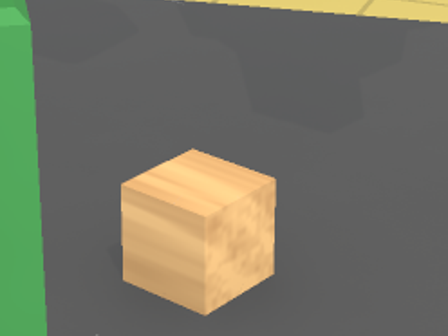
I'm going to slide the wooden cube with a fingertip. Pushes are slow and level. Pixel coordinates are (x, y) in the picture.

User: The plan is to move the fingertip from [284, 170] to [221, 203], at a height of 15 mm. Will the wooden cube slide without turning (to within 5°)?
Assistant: Yes
